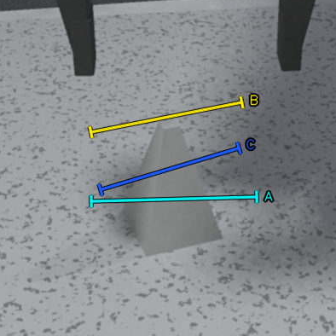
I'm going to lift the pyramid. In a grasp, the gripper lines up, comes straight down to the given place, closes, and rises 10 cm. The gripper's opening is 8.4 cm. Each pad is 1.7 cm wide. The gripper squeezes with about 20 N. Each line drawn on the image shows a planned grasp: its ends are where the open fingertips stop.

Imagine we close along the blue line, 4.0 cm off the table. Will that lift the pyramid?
Yes.
